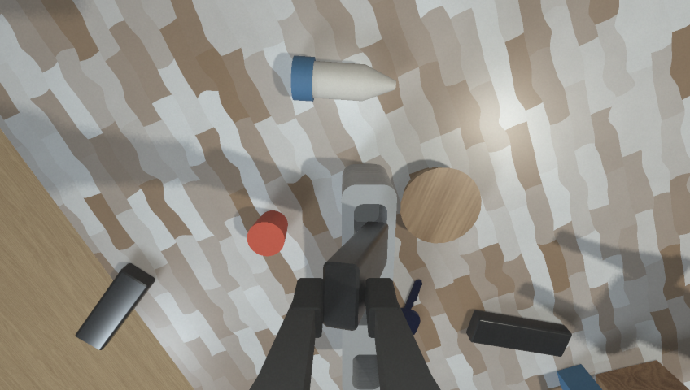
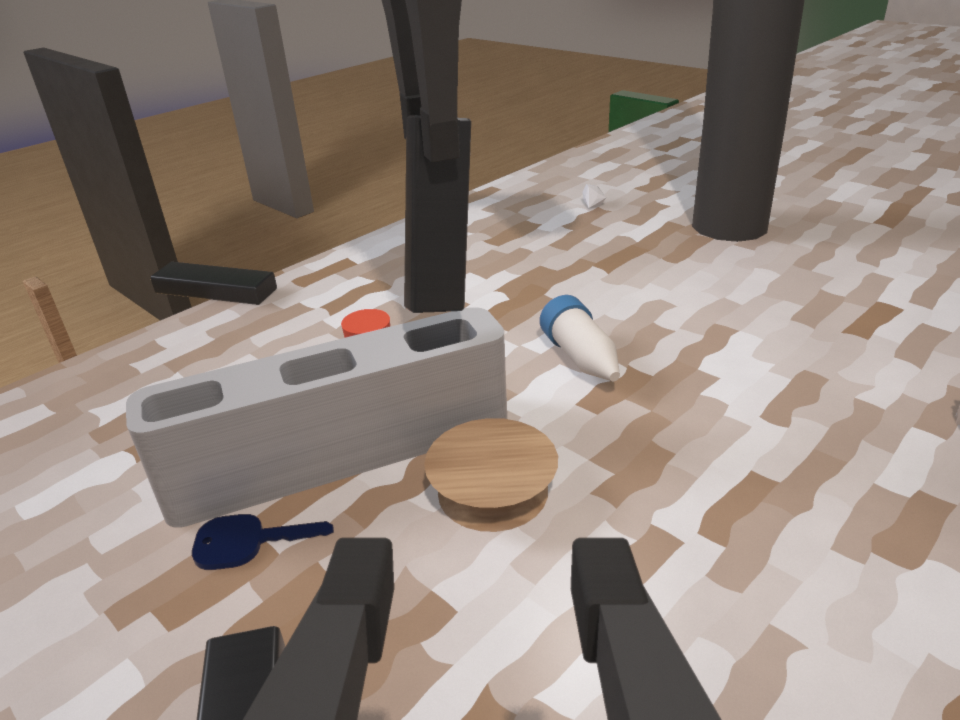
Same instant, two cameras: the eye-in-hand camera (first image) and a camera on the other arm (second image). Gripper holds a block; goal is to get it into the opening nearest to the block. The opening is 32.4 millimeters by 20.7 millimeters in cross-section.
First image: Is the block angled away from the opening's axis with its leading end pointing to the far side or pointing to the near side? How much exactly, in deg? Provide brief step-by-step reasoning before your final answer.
Leading end at [376, 242]
50 mm back along its center line: [358, 269]
If it were straight, that would be at [385, 291]
The difference has a component of 23.2 px to the near side
At about 1.92 px/mm, that's 23.2 / 1.92 = 12.1 mm
Its rear end leans asin(12.1 / 50) = 14° that way, so its leading end points to the far side
Final answer: far side, 14°
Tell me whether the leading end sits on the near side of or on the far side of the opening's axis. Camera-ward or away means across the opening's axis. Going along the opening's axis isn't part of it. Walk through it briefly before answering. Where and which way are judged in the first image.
The first image: leading end at [376, 242], opening at [370, 228]
The second image: leading end at [434, 309], opening at [440, 334]
Let g be the gap along the axis, d the offset away from the first image's camera, and s the offset to the right in the first image
s ≈ 2.1 mm
In the first image it looks 9.0 mm out along the axis: 0.41 g + 0.91 d - 0.01 s = 9.0
In the second image it looks 11.7 mm out along the axis: 0.85 g - 0.24 d - 0.46 s = 11.7
Solving: g = 15.7 mm, d = 2.8 mm
Final answer: far side
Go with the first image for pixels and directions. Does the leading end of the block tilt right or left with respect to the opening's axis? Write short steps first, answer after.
Leading end at [376, 242]
50 mm back along its center line: [358, 269]
If it were straight, that would be at [385, 291]
The difference has a component of 22.9 px left
At about 2.21 px/mm, that's 22.9 / 2.21 = 10.4 mm
Its rear end leans asin(10.4 / 50) = 12° that way, so its leading end points right
Final answer: right
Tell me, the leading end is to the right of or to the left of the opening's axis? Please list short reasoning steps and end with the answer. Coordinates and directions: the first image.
Leading end at [376, 242], opening at [370, 228]
Gap along the axis ≈ 15.6 mm
Pushed straight in, it lands at [374, 231]
Its miss has a component of 3.3 px right
Scale that way ≈ 1.59 px/mm
Offset = 3.3 / 1.59 = 2.1 mm
Final answer: right
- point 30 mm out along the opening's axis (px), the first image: [374, 250]
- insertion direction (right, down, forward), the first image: [0.00, -0.32, 0.95]
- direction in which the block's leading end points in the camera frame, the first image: [0.25, -0.11, 0.96]
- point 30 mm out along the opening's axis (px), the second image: [434, 277]
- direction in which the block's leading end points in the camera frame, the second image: [-0.04, 0.96, 0.27]
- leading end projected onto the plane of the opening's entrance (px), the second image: [437, 338]
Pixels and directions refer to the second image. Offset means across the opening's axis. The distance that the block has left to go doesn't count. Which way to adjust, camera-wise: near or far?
Far.
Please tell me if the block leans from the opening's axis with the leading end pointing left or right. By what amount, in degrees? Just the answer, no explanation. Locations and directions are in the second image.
left, 7°
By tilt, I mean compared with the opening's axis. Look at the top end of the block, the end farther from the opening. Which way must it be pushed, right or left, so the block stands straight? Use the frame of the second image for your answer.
Left
